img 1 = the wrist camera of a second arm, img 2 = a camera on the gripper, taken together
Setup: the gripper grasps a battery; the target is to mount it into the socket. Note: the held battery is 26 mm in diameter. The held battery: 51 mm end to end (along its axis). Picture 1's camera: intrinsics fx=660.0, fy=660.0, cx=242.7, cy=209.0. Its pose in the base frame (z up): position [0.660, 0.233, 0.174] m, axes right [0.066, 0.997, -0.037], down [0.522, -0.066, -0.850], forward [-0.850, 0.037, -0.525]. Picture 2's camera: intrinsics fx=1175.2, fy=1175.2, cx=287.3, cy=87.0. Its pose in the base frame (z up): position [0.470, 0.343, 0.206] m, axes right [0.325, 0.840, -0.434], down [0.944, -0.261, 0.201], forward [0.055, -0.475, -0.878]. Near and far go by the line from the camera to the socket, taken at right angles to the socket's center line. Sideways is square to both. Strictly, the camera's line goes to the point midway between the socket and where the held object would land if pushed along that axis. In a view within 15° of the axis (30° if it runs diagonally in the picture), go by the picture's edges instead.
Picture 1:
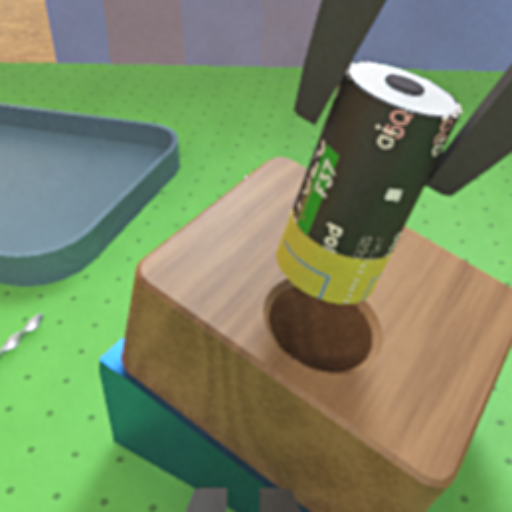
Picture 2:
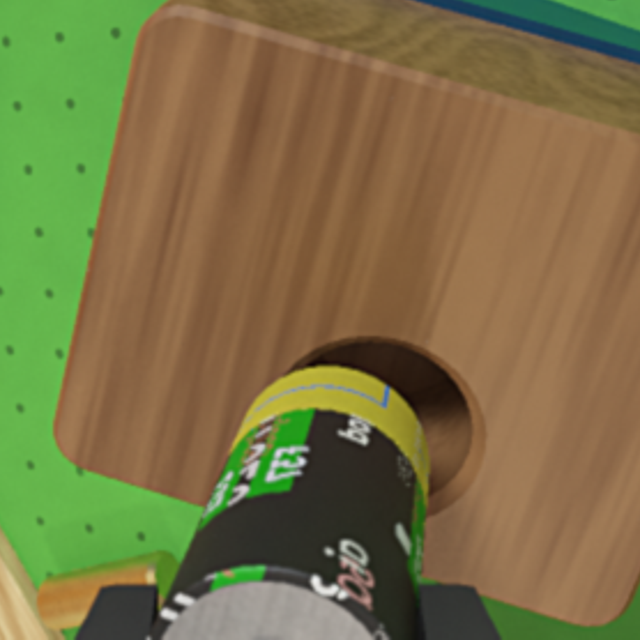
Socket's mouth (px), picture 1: [323, 321]
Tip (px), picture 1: [324, 269]
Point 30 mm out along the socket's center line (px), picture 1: [362, 239]
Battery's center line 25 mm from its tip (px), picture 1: [360, 186]
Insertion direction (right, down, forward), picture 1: [-0.22, 0.73, 0.65]
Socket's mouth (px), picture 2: [375, 433]
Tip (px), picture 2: [332, 457]
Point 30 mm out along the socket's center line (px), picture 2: [356, 574]
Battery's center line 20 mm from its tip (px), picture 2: [313, 533]
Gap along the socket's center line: 13 mm
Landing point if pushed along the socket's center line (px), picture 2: [342, 404]
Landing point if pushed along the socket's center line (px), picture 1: [310, 302]

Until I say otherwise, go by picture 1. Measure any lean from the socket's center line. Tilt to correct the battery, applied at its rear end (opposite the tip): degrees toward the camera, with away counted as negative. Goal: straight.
9°

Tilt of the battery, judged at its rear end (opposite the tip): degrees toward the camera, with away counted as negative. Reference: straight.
-9°

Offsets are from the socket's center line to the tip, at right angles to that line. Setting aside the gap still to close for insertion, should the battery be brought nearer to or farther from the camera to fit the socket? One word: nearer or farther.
nearer

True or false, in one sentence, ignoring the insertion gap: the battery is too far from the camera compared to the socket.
True, it is too far from the camera.

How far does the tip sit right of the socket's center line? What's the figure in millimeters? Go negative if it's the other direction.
-5

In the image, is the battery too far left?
Yes

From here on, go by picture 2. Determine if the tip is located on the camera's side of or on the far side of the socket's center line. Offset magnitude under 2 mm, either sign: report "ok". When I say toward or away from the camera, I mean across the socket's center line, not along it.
Camera's side

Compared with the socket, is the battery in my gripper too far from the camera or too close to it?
It's too close to the camera.
